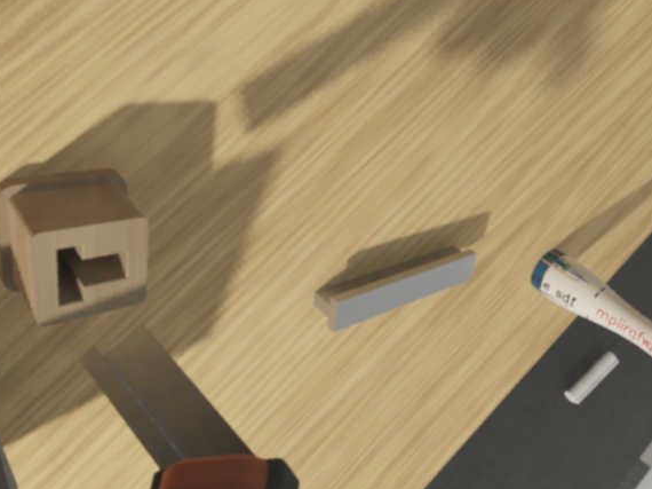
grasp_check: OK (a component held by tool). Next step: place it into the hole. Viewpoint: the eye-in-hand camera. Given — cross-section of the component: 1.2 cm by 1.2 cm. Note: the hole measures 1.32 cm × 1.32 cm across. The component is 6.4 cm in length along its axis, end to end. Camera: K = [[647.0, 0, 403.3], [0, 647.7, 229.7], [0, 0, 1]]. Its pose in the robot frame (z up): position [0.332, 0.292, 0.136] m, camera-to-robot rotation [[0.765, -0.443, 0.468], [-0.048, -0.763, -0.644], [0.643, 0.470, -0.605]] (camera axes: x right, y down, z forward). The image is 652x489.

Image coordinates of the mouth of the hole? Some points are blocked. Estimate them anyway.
(93,271)

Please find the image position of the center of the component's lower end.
(121,351)

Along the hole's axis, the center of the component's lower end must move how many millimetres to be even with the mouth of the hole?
19 mm

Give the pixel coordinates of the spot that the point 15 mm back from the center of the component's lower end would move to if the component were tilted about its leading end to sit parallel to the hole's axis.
(154,401)

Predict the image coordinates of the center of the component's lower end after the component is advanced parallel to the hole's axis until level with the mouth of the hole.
(86,297)

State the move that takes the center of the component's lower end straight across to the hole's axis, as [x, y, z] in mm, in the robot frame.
[3.4, 5.3, 0.0]

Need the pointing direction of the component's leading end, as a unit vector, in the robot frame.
[-0.08, 0.12, -0.99]

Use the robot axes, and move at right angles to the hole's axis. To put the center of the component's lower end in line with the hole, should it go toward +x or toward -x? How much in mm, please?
+x, 3 mm

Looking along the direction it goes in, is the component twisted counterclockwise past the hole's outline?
Yes.

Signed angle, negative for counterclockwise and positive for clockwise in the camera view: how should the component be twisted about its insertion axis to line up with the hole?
29°

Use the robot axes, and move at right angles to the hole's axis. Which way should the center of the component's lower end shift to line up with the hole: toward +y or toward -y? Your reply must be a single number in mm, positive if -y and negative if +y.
-5

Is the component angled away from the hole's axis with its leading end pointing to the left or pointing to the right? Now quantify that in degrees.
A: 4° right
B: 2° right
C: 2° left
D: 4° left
D

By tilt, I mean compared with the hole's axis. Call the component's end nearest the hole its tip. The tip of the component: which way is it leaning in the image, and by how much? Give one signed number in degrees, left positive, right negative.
4°

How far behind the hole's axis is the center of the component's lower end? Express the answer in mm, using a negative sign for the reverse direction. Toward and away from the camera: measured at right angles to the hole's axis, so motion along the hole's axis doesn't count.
5

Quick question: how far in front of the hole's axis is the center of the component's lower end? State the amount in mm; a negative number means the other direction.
-5

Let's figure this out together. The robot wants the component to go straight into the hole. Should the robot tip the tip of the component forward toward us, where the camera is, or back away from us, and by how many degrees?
Back away from us, 7 degrees.

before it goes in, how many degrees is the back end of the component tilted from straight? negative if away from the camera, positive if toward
-7°

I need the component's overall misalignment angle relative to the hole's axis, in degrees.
8°
